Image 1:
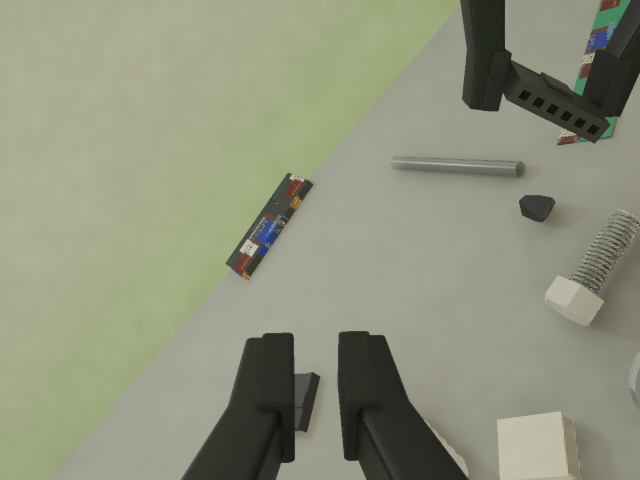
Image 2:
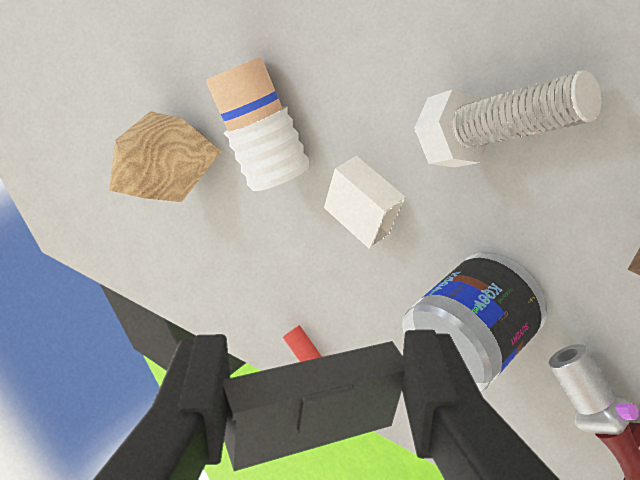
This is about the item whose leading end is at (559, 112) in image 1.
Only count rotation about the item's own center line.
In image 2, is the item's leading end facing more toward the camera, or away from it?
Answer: Away
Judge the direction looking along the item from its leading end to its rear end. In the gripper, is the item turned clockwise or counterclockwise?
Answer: Clockwise
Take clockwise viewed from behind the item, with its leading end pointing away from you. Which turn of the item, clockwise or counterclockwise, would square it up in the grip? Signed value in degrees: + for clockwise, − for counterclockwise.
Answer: 20
